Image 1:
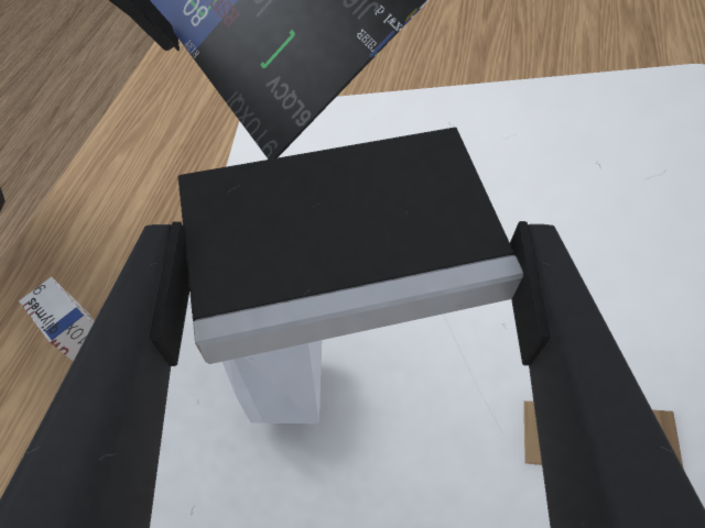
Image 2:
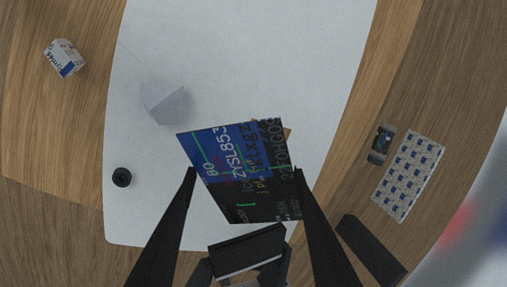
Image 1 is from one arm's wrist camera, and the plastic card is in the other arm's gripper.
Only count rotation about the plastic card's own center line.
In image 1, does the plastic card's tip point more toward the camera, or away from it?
Toward

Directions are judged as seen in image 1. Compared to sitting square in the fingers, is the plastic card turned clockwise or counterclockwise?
Counterclockwise

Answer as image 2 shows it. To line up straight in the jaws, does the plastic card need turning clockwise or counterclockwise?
Counterclockwise

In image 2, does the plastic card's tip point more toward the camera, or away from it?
Away

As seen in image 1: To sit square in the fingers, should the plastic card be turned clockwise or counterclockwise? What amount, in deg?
Clockwise, 7°
